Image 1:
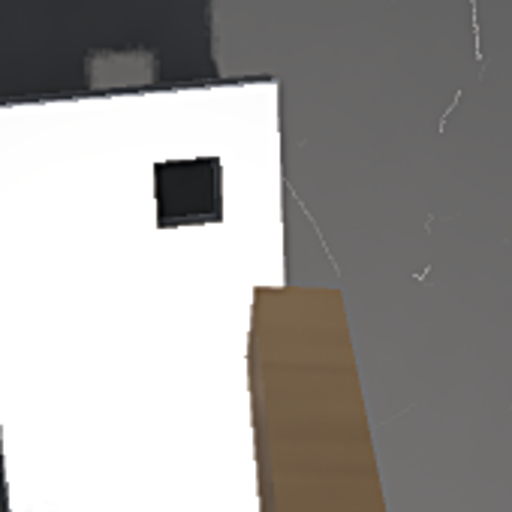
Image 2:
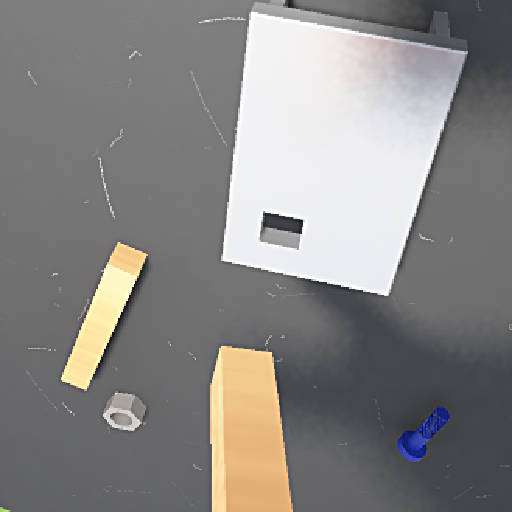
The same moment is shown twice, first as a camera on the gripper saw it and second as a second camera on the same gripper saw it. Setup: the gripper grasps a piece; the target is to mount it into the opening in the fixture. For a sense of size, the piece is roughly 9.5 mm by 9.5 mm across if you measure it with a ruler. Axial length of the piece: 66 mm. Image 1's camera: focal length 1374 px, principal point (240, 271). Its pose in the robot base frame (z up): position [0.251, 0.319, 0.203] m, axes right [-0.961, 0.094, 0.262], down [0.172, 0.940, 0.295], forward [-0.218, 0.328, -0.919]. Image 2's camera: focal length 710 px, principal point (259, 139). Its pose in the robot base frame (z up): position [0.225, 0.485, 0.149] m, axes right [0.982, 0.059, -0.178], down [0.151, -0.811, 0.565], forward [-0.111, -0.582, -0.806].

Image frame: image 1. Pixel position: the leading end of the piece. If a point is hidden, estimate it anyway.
(291, 323)
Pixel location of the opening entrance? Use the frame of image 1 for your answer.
(188, 192)
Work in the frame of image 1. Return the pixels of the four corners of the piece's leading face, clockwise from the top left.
(252, 284), (340, 289), (329, 361), (244, 357)
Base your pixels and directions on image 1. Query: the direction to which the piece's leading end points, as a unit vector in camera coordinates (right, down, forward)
[-0.05, -0.52, 0.85]
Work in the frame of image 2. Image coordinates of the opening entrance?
(281, 230)
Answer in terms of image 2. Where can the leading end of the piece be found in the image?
(241, 369)
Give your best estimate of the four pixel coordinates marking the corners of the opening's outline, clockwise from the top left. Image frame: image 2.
(263, 211), (304, 219), (298, 249), (258, 241)
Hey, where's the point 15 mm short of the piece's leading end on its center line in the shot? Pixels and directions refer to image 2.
(245, 432)
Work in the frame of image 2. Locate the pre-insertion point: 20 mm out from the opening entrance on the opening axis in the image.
(266, 293)
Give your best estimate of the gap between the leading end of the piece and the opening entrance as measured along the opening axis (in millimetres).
43.2
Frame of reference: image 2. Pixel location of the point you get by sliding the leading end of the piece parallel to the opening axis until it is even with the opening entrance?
(278, 216)
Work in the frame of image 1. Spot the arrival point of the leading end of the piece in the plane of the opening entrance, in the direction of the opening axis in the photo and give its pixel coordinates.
(199, 220)
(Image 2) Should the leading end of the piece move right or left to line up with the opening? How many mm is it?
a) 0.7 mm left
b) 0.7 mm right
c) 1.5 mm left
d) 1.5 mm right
d
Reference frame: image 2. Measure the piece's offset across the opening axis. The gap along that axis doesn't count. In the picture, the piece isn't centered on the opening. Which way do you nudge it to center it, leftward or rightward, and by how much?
Rightward, 1.5 mm
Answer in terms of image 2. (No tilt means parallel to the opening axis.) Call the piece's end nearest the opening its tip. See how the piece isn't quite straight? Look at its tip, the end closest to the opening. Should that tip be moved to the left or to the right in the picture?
Right
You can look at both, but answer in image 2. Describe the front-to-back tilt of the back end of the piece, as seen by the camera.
Leaning toward the camera
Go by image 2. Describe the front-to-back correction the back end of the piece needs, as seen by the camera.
Leaning away from the camera
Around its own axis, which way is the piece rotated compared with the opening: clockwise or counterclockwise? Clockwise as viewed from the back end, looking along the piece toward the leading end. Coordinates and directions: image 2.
clockwise
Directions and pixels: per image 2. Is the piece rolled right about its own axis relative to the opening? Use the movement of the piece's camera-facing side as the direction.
yes
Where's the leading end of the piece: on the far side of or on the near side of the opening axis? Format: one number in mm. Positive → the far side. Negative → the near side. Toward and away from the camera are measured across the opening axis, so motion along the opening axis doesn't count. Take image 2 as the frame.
-4.1
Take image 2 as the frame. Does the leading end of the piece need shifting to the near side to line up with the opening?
no
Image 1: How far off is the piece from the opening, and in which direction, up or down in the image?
4.1 mm down
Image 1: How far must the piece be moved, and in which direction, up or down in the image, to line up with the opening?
4.1 mm up
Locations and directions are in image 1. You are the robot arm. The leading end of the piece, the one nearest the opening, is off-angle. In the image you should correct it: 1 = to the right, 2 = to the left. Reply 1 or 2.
2
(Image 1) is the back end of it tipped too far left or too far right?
left
